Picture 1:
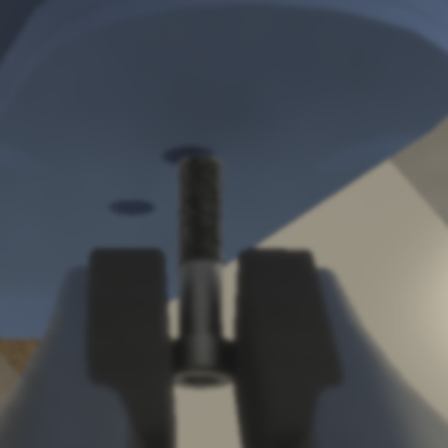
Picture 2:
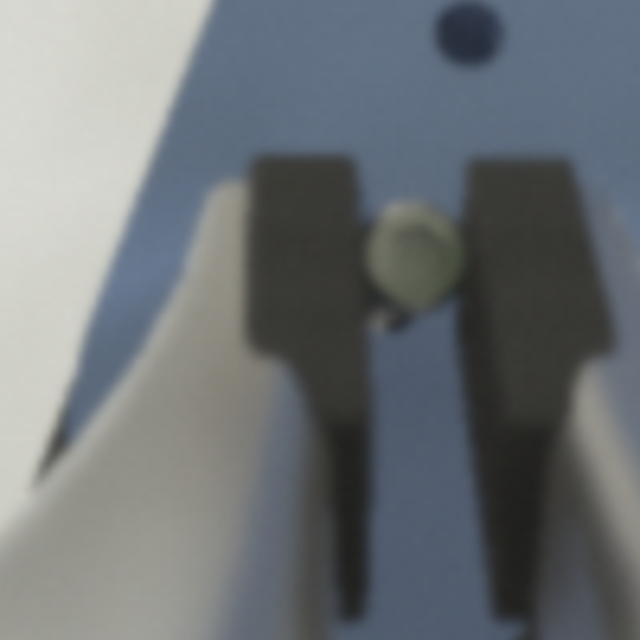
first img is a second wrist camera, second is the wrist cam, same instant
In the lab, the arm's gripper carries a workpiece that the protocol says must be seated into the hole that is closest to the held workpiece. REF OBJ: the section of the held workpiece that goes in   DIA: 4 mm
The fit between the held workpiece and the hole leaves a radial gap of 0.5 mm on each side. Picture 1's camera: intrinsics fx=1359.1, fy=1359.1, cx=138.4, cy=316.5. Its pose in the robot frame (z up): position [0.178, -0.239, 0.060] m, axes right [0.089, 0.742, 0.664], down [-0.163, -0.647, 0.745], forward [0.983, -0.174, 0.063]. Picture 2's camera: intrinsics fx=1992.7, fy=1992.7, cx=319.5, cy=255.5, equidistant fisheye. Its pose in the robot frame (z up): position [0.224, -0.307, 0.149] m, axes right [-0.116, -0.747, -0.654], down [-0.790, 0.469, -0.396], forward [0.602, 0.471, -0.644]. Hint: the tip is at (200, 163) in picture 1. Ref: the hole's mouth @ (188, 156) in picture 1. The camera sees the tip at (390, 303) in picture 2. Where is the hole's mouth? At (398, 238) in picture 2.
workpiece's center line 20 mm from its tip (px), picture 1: (200, 380)
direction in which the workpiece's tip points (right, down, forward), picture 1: [0.01, -0.95, 0.32]
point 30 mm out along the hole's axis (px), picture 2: (431, 99)
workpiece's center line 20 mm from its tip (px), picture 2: (415, 255)
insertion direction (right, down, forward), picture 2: [-0.02, 0.24, 0.97]
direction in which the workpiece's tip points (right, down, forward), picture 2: [-0.04, 0.16, 0.99]
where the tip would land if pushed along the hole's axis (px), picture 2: (388, 312)
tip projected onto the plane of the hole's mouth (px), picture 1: (199, 135)
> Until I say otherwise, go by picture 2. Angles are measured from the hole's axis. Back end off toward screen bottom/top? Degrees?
Toward screen bottom, 4.6°
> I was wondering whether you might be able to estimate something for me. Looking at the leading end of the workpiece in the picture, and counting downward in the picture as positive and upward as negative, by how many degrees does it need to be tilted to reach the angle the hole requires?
+4.6°
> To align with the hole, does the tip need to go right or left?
right
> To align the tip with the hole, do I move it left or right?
right
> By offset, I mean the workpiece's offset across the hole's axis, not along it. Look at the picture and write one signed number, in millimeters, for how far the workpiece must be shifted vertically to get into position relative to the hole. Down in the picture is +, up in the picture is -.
-5 mm
